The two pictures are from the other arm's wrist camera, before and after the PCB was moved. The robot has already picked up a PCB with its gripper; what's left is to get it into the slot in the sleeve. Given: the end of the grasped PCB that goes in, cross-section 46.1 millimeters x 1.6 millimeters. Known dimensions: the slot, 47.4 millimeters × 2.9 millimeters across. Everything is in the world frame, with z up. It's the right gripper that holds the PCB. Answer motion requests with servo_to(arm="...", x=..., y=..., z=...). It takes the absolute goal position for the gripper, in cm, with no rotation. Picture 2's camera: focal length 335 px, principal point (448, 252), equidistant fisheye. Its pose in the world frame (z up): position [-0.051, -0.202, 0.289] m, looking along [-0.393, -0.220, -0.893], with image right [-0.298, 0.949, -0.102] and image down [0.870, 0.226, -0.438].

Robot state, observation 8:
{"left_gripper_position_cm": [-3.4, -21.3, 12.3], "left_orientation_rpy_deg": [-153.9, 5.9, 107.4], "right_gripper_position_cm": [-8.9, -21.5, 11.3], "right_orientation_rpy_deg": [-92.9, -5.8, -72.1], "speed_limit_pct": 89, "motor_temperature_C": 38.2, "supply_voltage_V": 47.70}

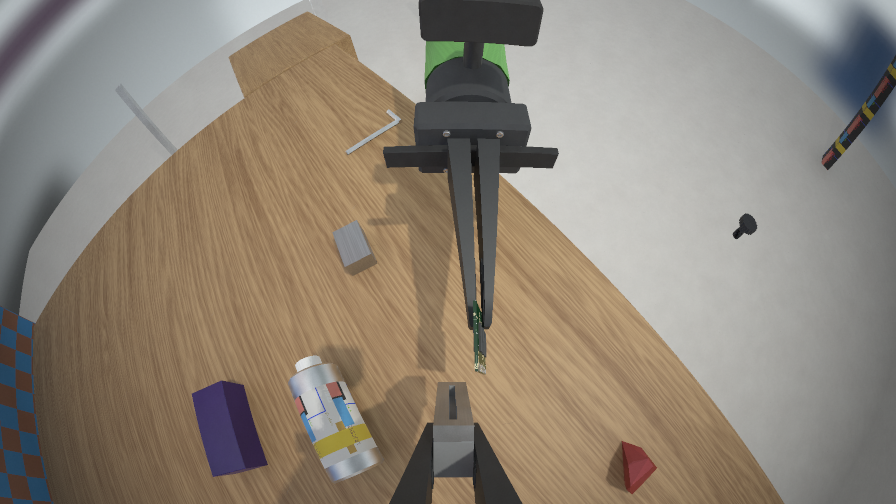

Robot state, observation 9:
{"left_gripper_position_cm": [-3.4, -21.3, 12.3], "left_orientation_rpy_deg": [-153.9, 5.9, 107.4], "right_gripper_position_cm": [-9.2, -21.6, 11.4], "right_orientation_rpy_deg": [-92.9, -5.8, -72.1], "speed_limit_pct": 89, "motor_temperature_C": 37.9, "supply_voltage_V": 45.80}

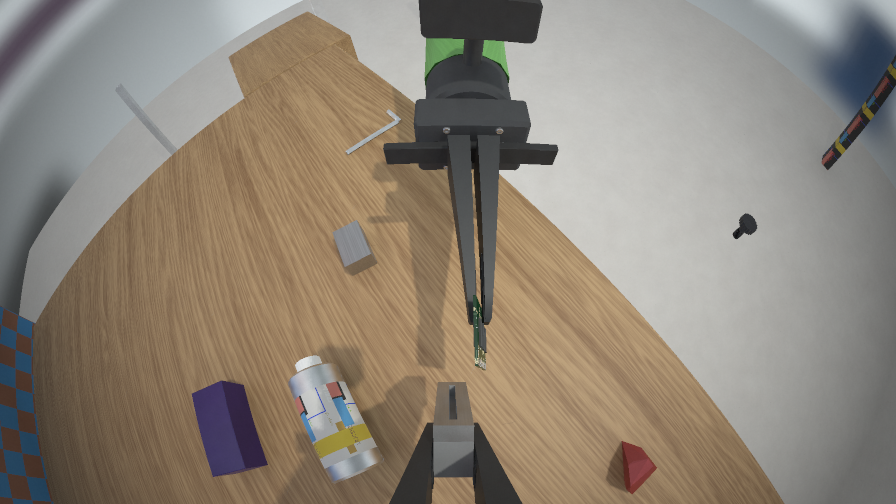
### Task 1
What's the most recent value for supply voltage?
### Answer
45.80 V
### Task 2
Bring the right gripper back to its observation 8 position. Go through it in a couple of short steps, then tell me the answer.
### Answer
Now at [-9.2, -21.6, 11.4]
Move by [0.3, 0.1, -0.1]
x: -9.2 + 0.3 = -8.9
y: -21.6 + 0.1 = -21.5
z: 11.4 - 0.1 = 11.3
So: servo_to(arm="right", x=-8.9, y=-21.5, z=11.3)
